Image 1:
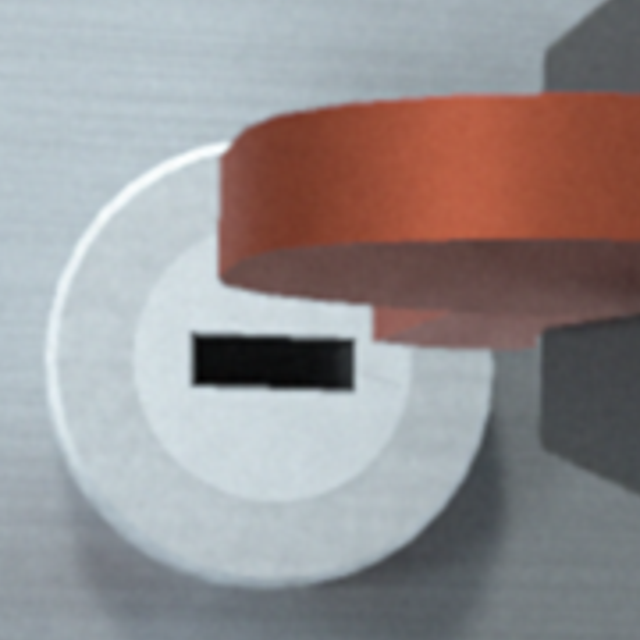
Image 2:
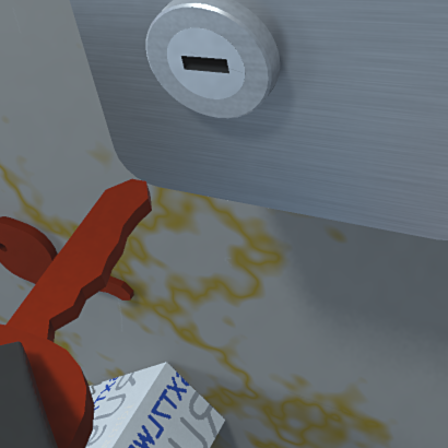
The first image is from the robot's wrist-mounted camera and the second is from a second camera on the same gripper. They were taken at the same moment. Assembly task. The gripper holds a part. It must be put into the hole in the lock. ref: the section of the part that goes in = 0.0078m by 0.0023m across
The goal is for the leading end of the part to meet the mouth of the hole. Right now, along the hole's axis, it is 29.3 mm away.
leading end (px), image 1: (455, 320)
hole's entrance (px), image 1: (273, 362)
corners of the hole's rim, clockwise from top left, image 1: (190, 331), (356, 337), (355, 393), (190, 387)
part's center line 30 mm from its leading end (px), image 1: (620, 262)
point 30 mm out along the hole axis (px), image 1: (359, 286)
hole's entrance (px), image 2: (205, 64)
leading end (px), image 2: (141, 186)
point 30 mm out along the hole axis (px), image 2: (112, 178)
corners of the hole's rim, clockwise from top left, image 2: (181, 55), (226, 58), (229, 73), (184, 69)
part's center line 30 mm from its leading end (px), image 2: (26, 348)
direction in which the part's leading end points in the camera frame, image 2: [0.55, -0.65, 0.53]
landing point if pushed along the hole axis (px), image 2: (229, 72)
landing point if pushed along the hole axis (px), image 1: (355, 388)

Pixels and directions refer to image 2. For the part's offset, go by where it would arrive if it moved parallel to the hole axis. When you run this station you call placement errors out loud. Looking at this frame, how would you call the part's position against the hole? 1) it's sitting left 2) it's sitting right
2

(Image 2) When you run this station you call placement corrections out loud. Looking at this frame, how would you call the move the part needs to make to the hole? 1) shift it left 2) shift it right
1

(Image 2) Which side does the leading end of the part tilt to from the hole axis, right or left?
left

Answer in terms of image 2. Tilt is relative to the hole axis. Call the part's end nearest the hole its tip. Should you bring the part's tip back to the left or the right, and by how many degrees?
The right, 2°

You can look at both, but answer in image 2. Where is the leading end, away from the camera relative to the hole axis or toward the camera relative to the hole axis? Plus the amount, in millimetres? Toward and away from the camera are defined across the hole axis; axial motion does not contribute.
toward, 1.8 mm

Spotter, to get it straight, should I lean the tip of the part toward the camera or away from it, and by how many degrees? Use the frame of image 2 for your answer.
Away from the camera, 2°

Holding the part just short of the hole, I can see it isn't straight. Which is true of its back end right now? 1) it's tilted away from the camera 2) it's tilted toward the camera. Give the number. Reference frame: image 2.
1

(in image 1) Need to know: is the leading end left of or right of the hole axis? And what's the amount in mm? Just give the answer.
right, 4.1 mm

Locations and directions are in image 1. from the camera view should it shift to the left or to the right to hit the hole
to the left
